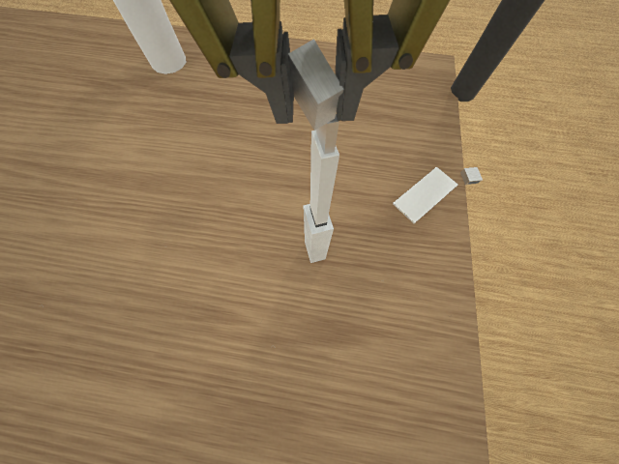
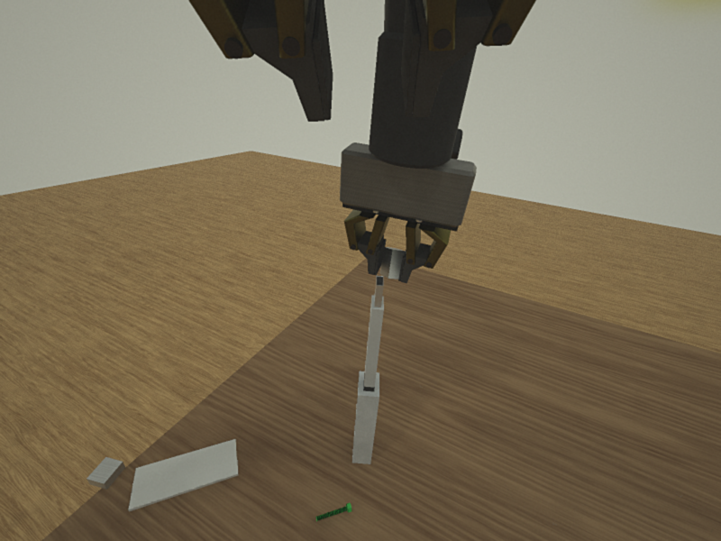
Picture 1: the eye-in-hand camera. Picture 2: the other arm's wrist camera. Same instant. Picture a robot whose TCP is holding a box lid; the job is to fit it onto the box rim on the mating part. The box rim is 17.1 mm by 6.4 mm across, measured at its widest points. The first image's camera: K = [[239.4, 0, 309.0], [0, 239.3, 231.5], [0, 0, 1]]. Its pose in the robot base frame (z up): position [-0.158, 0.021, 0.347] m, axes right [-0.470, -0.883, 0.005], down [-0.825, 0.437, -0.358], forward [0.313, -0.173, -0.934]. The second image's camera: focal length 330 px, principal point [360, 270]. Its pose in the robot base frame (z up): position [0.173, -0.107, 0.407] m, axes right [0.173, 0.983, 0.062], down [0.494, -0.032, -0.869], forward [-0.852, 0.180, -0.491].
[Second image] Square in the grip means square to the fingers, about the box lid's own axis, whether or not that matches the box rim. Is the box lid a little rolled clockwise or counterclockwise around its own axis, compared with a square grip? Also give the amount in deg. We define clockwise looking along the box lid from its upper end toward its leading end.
Counterclockwise, 29.8°

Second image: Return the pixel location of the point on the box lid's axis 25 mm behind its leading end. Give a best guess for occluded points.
[394, 248]

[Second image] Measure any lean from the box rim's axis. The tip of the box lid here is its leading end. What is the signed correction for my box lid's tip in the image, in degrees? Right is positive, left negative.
2.0°

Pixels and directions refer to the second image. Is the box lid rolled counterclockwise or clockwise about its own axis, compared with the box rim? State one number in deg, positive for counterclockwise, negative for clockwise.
16.4

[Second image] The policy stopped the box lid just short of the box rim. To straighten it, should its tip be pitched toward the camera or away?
Its tip should be pitched away from the camera.

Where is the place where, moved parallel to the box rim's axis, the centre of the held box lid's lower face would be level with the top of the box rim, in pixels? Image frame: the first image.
[312, 113]

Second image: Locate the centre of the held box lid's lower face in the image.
[389, 276]

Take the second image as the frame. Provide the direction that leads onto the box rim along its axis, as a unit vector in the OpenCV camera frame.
[-0.06, 0.87, 0.49]

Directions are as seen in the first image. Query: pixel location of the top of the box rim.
[328, 110]

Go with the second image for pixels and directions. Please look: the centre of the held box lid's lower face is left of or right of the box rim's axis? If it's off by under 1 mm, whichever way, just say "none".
Right

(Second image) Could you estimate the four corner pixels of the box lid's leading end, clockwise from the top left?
[379, 273], [391, 274], [400, 279], [388, 278]

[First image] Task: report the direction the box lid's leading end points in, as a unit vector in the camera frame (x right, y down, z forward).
[-0.04, -0.01, 1.00]

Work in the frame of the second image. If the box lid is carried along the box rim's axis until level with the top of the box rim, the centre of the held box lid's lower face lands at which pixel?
[389, 281]

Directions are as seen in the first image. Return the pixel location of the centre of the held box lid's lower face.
[312, 105]

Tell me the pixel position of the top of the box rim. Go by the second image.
[379, 280]

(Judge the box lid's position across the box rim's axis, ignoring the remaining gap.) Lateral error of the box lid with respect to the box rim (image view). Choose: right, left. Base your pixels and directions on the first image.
Left
